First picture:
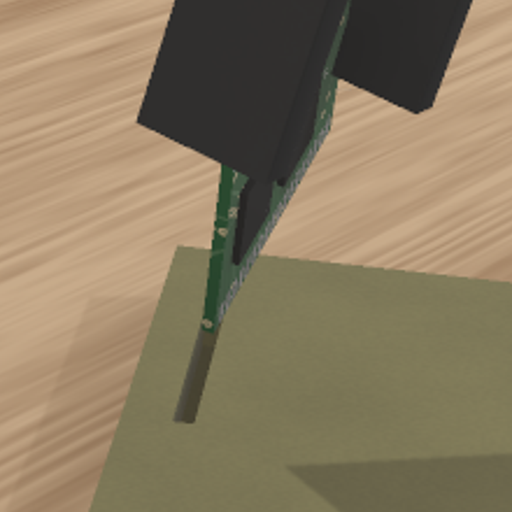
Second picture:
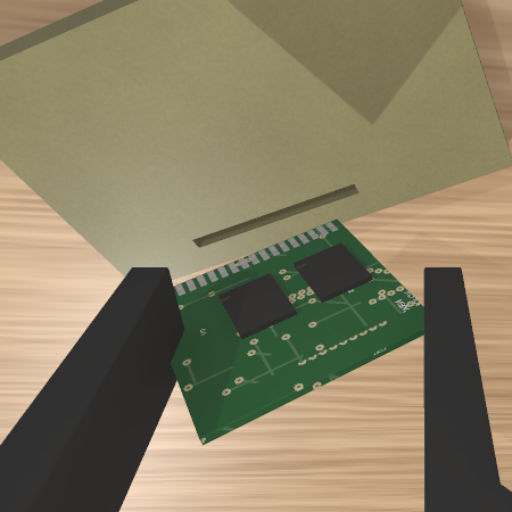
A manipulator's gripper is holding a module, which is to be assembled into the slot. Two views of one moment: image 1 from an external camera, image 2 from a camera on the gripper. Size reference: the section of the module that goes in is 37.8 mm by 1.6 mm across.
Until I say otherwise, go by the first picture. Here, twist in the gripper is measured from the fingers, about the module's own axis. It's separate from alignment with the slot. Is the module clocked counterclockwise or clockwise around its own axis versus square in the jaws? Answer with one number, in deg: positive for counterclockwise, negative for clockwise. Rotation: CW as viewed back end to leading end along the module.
9

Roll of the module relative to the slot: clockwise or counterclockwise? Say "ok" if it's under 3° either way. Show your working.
Across its leading end, its midline runs from (262, 224) to (273, 229)
Matched to the slot, that would run from (261, 226) to (274, 228)
So it's rolled about 15° clockwise
So: Clockwise

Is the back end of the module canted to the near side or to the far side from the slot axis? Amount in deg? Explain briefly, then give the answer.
If it were straight, the module would be seen about 70° from end-on
It's seen about 41° from end-on
Its back end leans 70 - 41 = 29° to the near side, so its leading end points to the far side
So: Near side, 29°

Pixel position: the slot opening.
(200, 360)

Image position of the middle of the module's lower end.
(267, 227)

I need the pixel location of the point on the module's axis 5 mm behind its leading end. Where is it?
(271, 200)

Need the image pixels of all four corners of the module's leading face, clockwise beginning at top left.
(318, 126), (330, 130), (213, 335), (201, 330)

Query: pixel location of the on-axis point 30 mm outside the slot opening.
(221, 137)

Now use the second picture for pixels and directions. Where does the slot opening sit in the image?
(273, 217)

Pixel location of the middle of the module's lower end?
(247, 259)

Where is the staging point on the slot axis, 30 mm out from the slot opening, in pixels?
(261, 325)

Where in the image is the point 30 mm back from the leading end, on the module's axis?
(305, 346)

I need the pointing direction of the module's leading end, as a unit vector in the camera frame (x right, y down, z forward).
[-0.50, -0.47, 0.73]

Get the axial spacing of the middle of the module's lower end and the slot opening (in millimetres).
18.8 mm

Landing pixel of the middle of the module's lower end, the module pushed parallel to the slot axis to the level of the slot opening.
(256, 195)

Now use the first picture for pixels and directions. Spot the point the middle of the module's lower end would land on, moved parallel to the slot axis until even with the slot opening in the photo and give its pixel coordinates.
(254, 366)

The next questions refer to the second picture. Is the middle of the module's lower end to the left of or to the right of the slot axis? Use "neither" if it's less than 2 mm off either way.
Left

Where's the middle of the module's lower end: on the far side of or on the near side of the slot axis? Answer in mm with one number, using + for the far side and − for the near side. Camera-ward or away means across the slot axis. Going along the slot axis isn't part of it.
-5.4
